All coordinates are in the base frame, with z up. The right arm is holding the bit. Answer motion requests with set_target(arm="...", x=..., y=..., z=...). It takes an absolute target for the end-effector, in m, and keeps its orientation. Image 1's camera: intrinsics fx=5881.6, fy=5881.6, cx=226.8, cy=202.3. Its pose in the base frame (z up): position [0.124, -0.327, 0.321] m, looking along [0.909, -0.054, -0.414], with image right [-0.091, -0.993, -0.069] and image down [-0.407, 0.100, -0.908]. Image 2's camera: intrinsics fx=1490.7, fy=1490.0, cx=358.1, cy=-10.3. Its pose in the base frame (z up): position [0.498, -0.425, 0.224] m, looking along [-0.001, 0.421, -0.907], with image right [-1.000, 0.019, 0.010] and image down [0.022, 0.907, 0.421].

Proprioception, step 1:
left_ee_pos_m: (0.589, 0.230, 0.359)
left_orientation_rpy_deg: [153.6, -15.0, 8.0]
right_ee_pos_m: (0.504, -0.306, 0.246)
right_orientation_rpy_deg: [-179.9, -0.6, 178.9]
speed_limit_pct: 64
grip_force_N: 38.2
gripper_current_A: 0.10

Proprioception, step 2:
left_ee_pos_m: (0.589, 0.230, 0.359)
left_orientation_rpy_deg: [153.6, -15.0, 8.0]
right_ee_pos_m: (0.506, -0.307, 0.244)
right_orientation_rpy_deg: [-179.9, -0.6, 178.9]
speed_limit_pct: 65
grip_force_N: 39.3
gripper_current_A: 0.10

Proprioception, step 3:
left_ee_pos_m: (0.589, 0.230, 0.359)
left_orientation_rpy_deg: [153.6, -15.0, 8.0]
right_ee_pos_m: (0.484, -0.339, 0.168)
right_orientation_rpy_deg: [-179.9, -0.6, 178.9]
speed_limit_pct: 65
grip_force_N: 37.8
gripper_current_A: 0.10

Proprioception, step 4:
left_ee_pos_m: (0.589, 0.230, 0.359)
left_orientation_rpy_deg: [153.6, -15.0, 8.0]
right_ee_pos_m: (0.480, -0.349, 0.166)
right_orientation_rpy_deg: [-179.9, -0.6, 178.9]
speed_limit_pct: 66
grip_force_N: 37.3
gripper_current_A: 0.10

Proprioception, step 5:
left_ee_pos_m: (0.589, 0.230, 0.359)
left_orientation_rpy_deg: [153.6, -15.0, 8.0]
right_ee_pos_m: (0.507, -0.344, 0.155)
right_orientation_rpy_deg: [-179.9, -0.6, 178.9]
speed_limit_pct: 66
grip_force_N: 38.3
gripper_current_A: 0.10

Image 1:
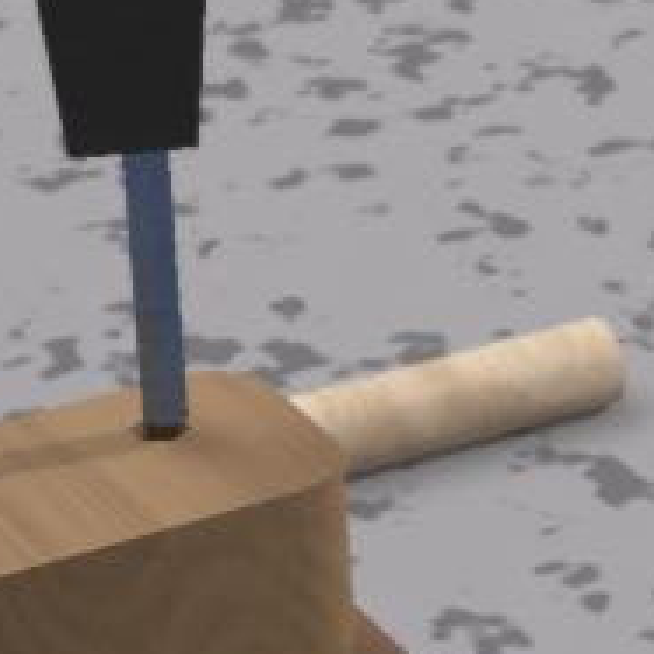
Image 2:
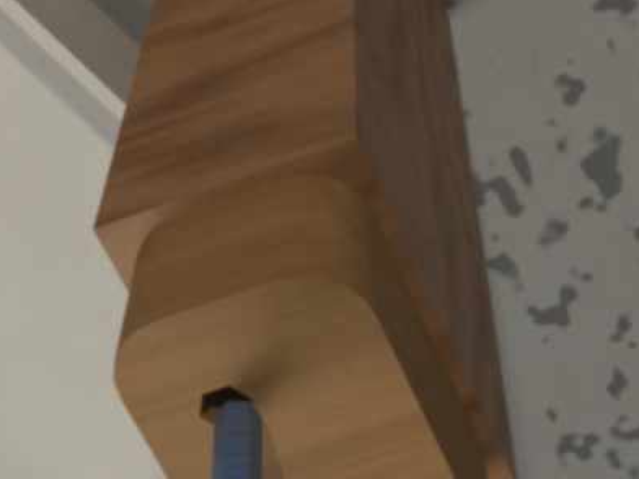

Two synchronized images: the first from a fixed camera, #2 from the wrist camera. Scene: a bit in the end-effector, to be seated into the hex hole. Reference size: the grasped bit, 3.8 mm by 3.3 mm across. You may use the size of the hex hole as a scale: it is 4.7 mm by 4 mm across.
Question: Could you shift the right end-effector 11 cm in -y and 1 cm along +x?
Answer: set_target(arm="right", x=0.517, y=-0.454, z=0.155)
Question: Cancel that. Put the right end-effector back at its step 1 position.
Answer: set_target(arm="right", x=0.504, y=-0.306, z=0.246)
